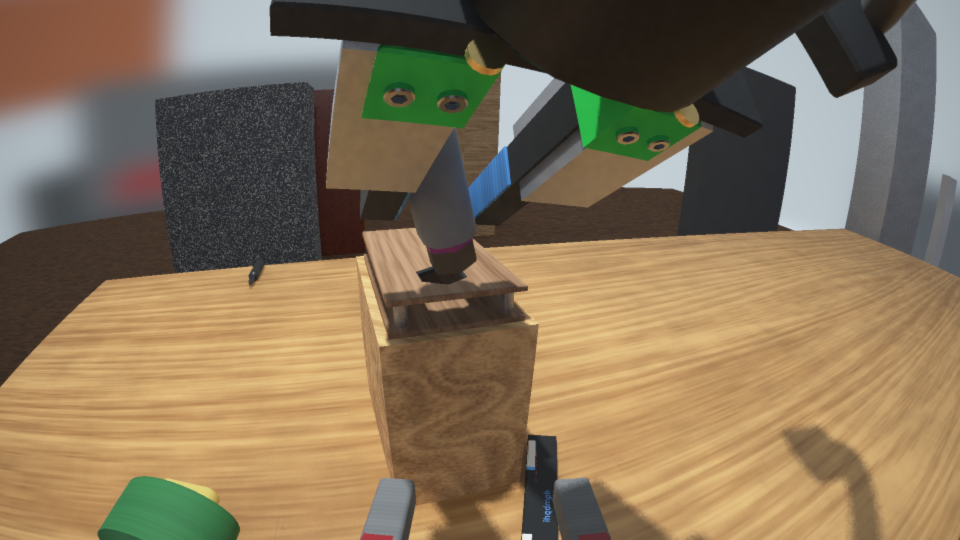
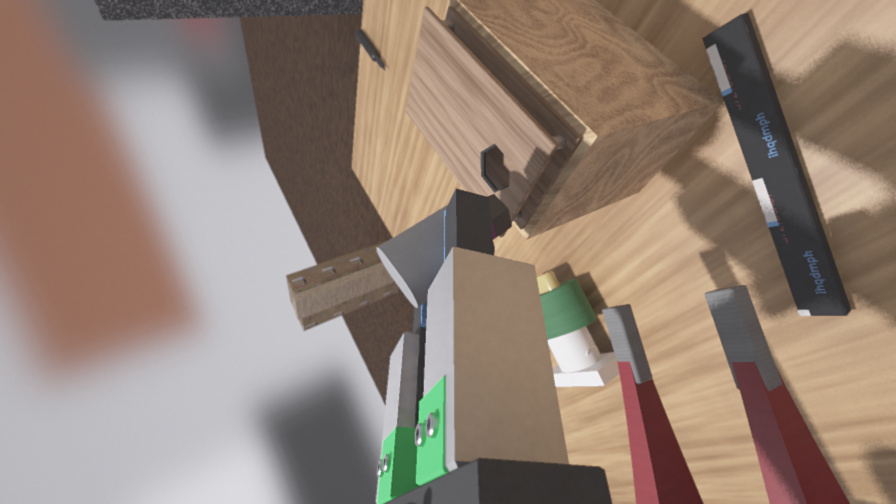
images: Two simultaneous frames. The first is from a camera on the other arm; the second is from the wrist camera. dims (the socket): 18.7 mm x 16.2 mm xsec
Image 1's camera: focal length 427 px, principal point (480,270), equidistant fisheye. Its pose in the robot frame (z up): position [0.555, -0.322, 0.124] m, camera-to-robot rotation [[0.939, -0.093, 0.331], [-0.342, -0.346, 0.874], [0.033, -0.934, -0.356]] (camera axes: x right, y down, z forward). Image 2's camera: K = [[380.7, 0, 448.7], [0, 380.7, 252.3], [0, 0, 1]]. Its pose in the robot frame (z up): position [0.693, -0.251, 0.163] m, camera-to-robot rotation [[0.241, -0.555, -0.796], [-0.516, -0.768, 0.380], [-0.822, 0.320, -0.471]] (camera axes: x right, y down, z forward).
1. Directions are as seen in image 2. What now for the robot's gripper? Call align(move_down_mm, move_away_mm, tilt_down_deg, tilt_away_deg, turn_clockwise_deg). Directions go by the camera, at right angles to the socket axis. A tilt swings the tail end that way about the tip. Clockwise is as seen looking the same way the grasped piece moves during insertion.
align(-16.0, 9.6, -13, -10, 0)

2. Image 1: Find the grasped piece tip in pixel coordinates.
(453,263)

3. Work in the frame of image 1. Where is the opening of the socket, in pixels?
(441,274)

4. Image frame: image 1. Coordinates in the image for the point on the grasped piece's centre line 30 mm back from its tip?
(433,178)

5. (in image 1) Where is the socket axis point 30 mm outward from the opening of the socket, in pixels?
(441,196)

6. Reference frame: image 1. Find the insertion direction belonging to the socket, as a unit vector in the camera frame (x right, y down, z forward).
[-0.03, 0.93, 0.36]

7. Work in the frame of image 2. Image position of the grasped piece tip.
(498,211)

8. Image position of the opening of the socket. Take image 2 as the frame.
(494,168)

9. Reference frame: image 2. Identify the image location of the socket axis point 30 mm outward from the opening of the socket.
(431,186)

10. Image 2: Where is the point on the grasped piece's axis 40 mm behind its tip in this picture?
(409,269)

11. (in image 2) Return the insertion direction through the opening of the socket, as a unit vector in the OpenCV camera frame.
[0.82, -0.32, 0.47]

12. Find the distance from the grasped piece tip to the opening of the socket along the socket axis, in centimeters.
1.13 cm

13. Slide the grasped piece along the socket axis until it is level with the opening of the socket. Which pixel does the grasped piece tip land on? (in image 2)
(521,203)

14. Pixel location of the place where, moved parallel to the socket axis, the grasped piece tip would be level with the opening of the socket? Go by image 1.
(453,294)

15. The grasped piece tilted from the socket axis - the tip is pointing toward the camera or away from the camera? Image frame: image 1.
away

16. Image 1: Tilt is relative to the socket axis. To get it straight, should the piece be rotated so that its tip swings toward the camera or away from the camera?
Toward the camera

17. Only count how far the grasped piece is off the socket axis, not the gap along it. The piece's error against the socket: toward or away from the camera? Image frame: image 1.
Toward

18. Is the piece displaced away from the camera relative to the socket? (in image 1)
No
